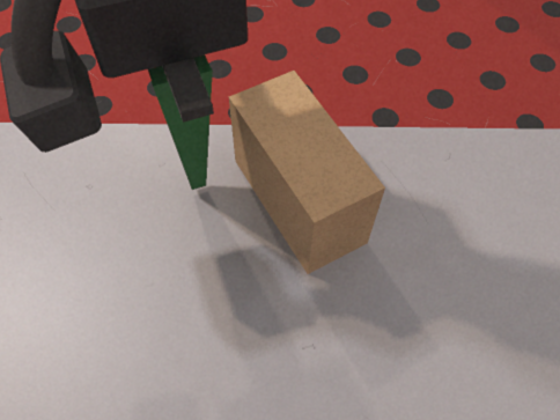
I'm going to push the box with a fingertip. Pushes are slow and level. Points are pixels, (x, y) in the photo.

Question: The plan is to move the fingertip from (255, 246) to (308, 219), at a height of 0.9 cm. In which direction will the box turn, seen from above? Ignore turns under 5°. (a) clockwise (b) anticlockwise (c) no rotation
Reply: b
